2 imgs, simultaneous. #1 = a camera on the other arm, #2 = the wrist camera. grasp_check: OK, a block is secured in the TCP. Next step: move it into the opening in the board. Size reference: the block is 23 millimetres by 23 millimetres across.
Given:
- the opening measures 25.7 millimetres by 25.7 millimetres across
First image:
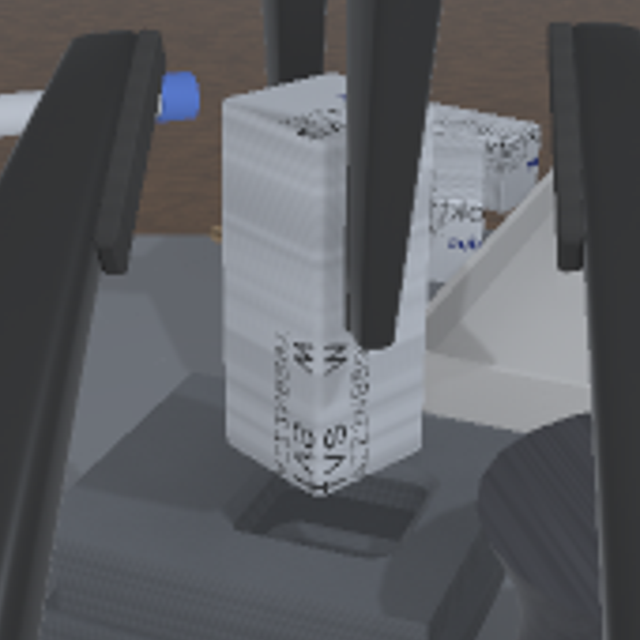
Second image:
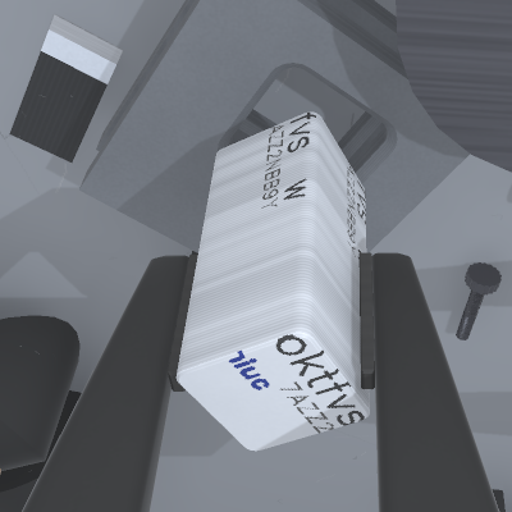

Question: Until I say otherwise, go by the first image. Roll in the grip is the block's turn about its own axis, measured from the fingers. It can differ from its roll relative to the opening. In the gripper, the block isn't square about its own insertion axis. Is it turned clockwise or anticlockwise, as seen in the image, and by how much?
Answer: anticlockwise, 25°

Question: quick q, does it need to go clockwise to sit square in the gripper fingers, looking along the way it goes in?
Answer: yes

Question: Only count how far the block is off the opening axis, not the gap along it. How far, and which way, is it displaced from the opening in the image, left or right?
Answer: 1.5 mm left

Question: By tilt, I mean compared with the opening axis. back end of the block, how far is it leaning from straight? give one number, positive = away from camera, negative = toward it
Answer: -2°

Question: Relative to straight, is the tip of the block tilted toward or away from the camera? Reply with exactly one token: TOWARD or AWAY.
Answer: AWAY

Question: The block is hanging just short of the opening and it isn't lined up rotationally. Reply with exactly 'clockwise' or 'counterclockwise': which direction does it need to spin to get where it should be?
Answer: counterclockwise

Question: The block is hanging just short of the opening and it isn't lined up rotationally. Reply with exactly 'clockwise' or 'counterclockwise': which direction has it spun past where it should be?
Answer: clockwise

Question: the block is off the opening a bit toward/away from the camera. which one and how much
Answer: away, 2.0 mm
